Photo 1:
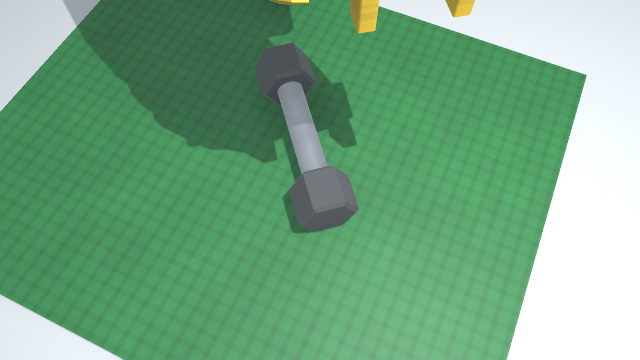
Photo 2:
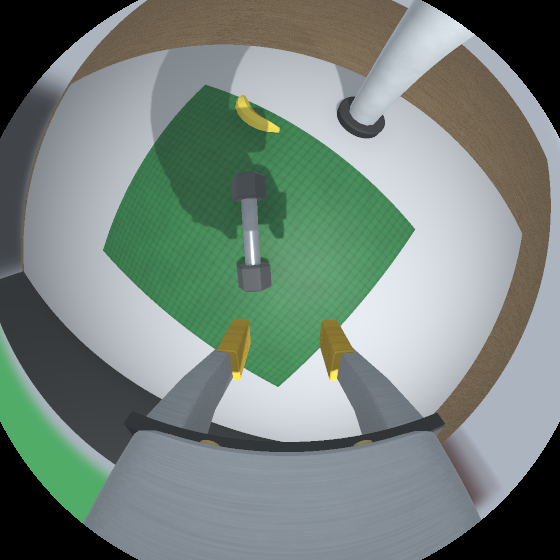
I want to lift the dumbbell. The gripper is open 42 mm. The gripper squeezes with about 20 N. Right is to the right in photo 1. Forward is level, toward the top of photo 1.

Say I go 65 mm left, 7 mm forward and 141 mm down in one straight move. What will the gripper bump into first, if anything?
Nothing
